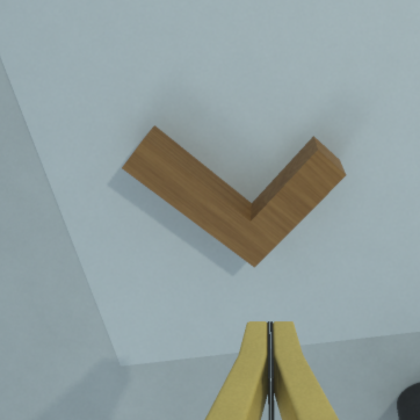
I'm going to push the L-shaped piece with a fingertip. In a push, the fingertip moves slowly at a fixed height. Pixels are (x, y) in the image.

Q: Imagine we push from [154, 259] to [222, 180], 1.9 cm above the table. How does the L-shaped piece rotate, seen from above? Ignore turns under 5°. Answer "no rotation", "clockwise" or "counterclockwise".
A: clockwise
